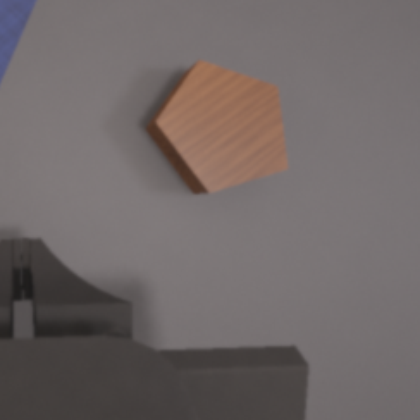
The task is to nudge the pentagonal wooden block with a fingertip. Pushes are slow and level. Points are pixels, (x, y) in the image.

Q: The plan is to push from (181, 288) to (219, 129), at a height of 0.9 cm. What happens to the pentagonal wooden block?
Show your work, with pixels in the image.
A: In the image, it goes mostly up.
The center of mass is at (217, 128).
The push's line passes through the center of mass.
Pushing up, through the center of mass, slides it with almost no turn.
Answer: It slides along with almost no turn.
